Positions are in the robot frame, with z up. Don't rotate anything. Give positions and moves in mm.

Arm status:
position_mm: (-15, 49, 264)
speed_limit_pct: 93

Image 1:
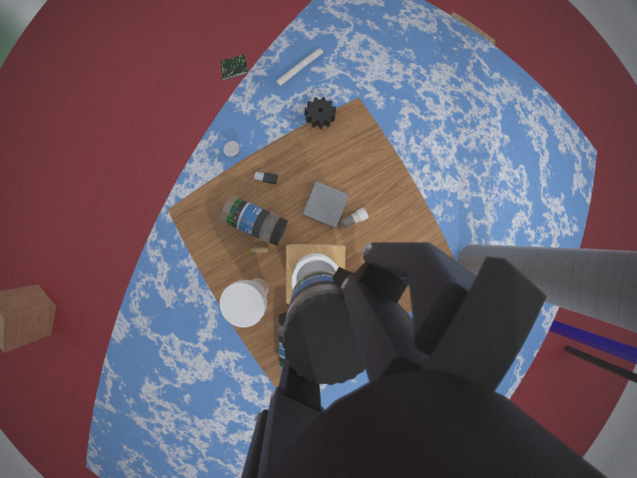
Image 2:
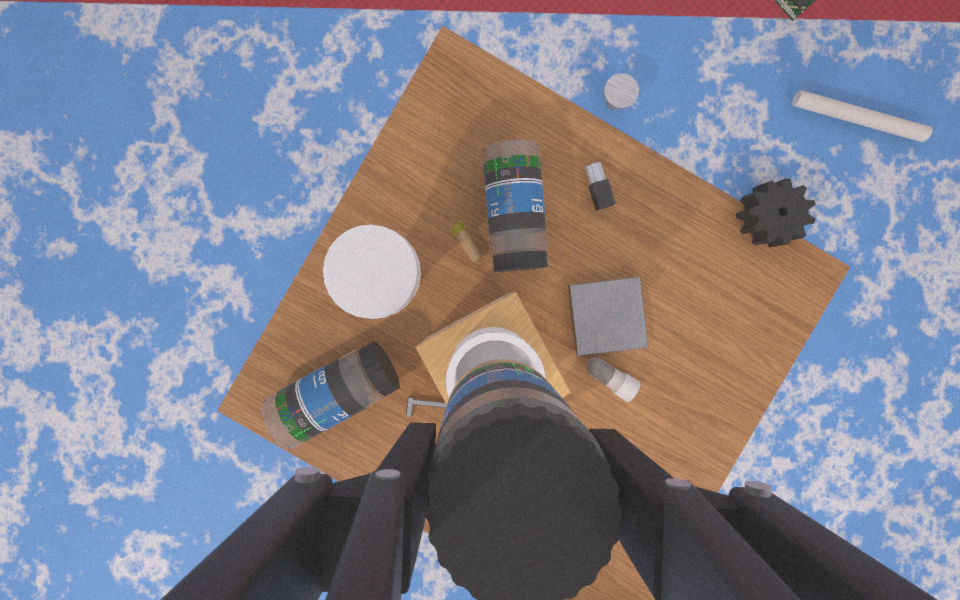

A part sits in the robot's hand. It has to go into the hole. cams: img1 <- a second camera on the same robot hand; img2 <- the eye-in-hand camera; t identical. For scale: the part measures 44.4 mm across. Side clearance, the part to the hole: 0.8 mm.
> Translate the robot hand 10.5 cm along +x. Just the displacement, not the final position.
(105, 0, 0)
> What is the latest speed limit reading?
93%
